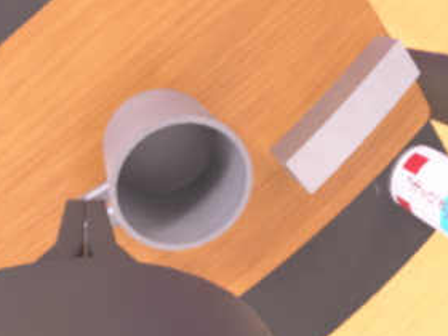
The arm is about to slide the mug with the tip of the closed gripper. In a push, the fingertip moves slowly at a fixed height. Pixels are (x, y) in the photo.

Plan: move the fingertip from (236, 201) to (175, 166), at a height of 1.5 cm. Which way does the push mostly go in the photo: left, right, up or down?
left

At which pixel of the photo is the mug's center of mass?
(160, 164)

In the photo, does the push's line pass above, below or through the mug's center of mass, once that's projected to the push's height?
Through it

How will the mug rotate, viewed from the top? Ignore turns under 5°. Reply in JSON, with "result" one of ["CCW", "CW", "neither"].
{"result": "neither"}
